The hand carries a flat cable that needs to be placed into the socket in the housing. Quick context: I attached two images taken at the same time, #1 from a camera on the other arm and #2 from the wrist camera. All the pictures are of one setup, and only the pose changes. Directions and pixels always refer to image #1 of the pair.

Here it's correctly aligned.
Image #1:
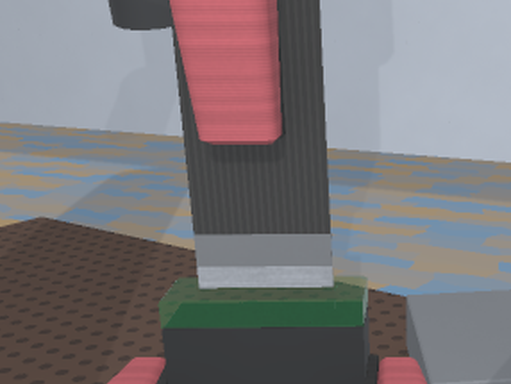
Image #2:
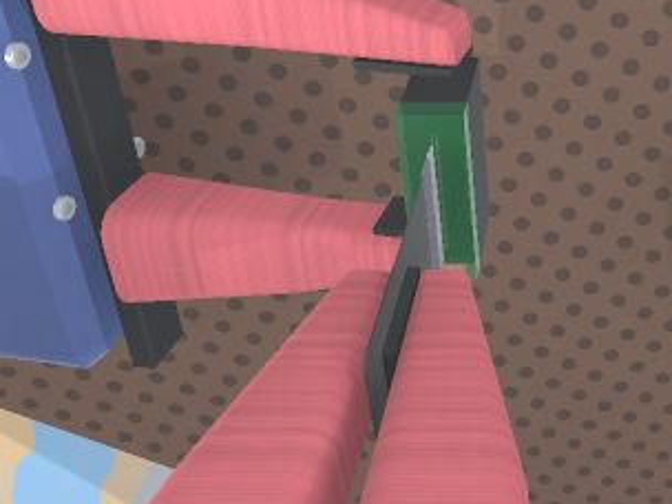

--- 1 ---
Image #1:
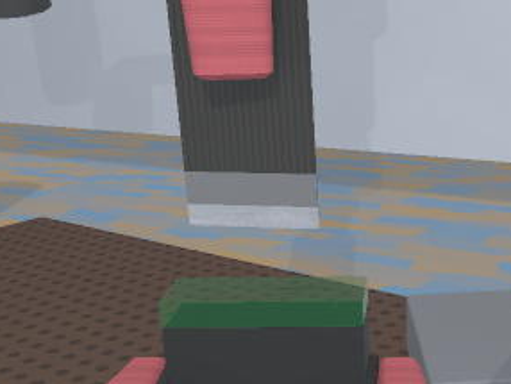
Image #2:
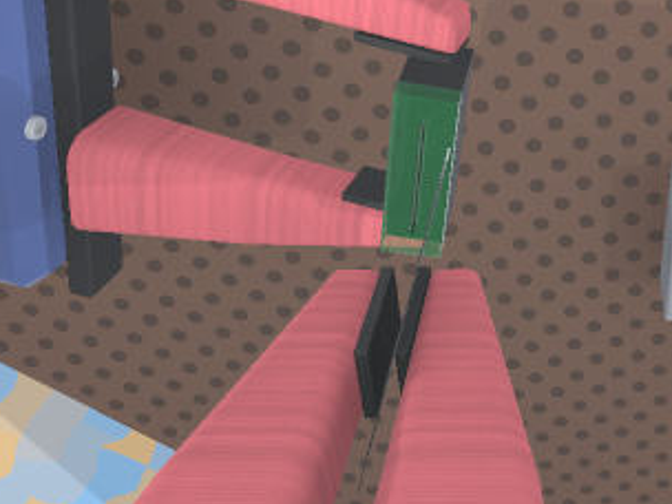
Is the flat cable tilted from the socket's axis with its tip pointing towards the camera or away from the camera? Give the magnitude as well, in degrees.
0.2° towards
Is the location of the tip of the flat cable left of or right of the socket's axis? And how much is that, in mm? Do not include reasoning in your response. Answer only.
1.3 mm left
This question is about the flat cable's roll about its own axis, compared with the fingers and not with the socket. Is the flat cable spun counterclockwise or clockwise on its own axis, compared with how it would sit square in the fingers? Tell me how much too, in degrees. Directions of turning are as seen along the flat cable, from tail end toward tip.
16.9° clockwise
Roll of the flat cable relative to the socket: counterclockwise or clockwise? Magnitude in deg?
6.6° clockwise
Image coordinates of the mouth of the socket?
(266, 287)
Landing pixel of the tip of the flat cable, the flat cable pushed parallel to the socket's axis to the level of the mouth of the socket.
(258, 278)
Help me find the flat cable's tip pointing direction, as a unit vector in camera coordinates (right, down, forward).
[0.00, 0.95, 0.32]

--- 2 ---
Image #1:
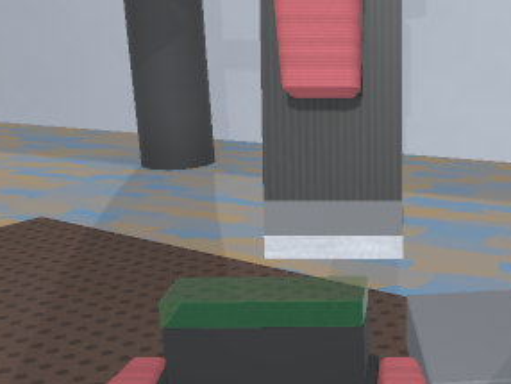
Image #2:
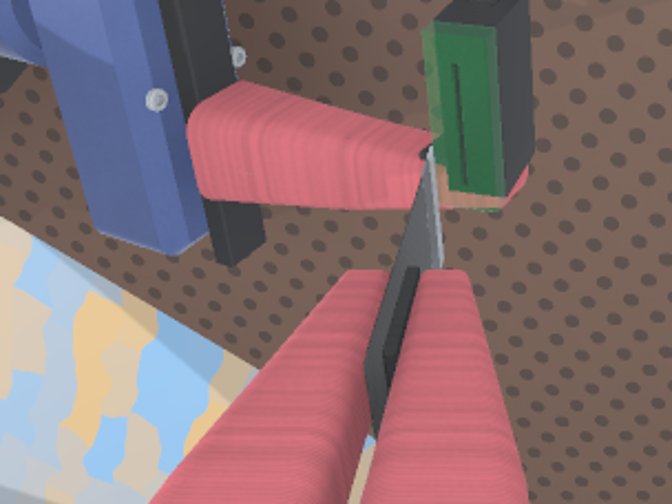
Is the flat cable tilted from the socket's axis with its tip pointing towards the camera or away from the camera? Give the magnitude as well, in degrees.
13.6° towards
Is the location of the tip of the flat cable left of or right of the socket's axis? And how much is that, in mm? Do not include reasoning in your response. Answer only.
11.9 mm right
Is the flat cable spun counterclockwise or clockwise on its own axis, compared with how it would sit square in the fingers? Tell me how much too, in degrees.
0.0°
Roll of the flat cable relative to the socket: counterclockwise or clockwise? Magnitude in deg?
0.0°
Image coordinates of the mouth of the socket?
(266, 287)
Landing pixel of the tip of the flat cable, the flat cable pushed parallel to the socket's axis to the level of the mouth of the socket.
(335, 293)
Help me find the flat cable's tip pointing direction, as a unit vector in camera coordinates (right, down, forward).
[0.00, 1.00, 0.09]

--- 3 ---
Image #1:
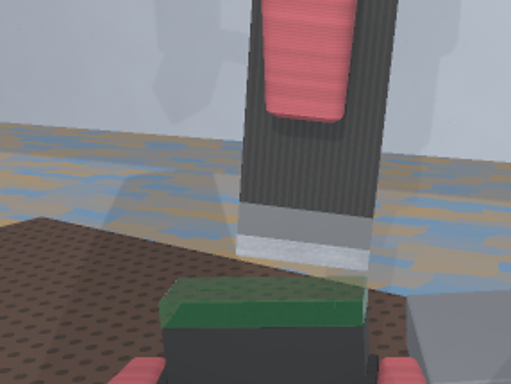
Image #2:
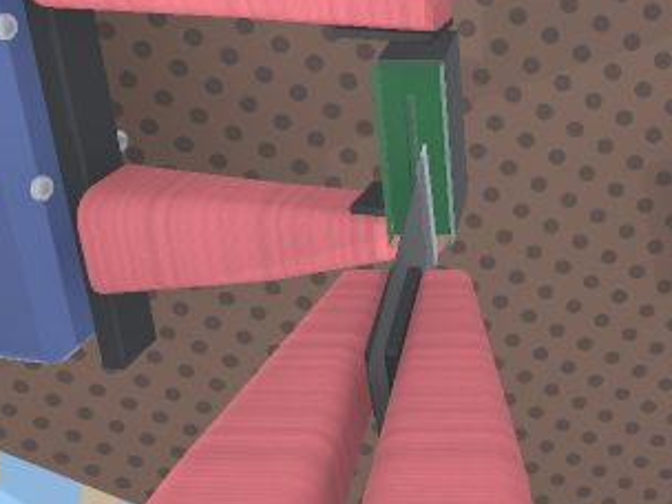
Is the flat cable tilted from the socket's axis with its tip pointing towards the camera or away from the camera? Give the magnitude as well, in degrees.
0.2° towards
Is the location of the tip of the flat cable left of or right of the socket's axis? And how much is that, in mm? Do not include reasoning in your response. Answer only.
6.5 mm right
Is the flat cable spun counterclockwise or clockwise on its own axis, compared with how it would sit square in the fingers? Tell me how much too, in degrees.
0.1° clockwise
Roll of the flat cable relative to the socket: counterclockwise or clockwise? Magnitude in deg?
0.0°
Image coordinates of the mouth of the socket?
(266, 287)
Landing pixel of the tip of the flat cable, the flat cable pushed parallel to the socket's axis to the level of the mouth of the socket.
(303, 280)
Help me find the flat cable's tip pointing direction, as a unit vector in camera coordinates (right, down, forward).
[-0.13, 0.95, 0.29]
